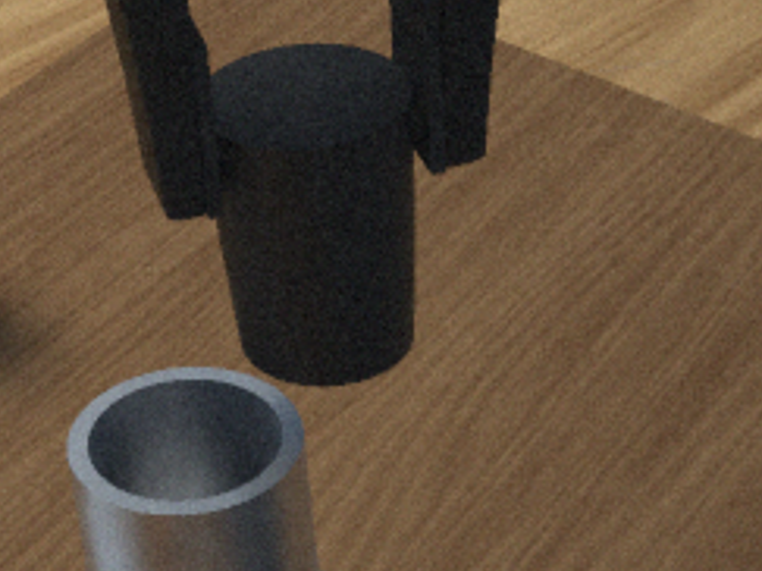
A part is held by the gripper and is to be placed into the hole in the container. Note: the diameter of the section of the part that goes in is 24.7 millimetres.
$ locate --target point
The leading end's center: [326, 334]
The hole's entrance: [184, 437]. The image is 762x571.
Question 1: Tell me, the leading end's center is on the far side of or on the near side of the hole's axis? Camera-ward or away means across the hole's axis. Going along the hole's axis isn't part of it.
Far side
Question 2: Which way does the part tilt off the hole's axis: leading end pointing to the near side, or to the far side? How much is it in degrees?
0 deg
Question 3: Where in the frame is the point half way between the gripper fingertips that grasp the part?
[312, 170]
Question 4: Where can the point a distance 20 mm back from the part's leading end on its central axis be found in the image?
[313, 203]
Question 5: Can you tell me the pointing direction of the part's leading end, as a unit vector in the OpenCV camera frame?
[0.17, 0.88, 0.43]
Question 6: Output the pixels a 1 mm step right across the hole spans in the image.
7.7
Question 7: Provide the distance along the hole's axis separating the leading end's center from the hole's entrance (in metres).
0.012 m
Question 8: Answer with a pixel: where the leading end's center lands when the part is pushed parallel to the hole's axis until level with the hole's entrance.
[334, 406]
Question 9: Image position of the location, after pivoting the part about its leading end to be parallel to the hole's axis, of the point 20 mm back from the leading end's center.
[313, 203]
